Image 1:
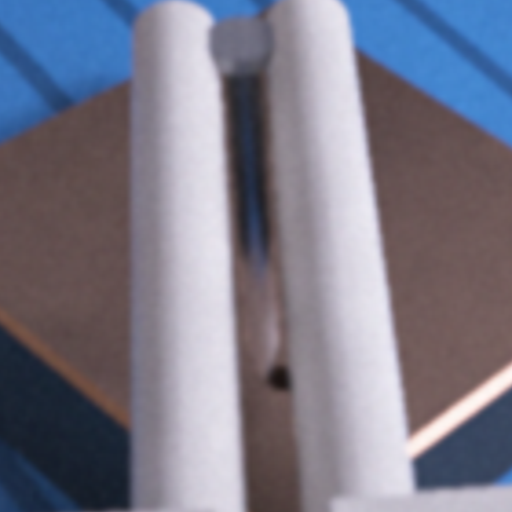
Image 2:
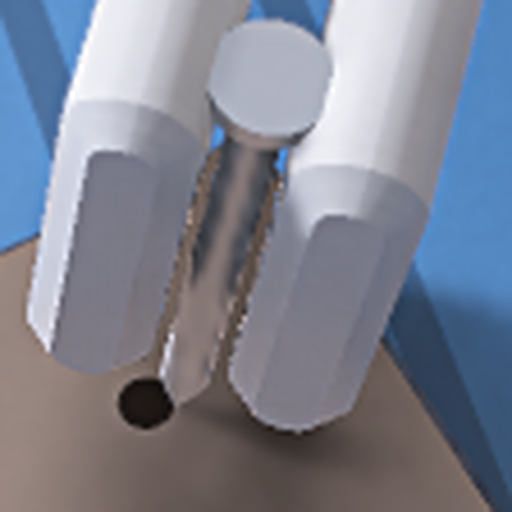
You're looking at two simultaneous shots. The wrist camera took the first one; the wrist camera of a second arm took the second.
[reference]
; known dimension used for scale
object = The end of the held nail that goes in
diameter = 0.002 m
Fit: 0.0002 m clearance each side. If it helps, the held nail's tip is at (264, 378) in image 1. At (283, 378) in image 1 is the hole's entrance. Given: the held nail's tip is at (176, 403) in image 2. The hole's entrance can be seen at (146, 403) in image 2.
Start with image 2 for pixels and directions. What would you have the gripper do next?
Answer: Tilt the held nail's top 8° to the left and 3° away from the viewer, pivoting on its bottom. Move the held nail 0.001 m to the left. Then push it straight in.
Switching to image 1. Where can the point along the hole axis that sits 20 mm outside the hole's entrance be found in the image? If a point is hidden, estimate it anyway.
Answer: (319, 137)
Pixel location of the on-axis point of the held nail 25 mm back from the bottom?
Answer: (242, 68)
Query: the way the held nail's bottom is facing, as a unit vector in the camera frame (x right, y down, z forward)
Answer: [0.05, 0.83, 0.56]
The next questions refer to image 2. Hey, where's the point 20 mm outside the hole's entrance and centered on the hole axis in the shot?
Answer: (123, 156)
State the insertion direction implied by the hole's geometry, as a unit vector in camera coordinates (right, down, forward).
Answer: [0.00, 0.48, 0.88]
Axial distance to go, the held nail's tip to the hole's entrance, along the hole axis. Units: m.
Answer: 0.000 m
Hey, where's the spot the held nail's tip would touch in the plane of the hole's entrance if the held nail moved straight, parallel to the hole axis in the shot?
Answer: (177, 405)
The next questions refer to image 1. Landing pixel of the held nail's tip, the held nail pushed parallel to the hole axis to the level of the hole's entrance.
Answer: (264, 380)
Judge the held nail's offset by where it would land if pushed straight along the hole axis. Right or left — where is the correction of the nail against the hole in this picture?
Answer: Right
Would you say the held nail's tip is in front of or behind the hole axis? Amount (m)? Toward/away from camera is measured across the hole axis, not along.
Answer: 0.000 m
